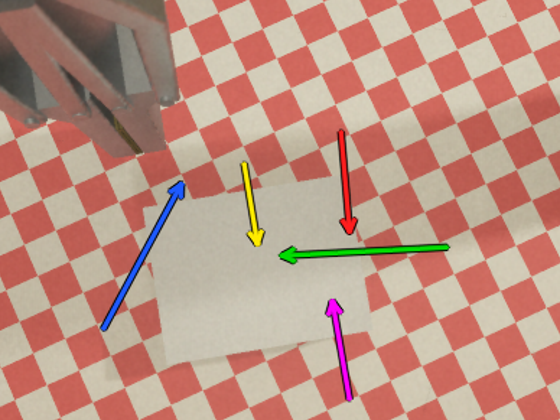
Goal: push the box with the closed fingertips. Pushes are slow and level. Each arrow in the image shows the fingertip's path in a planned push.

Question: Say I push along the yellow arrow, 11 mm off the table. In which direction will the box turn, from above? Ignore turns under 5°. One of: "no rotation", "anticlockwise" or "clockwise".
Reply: no rotation
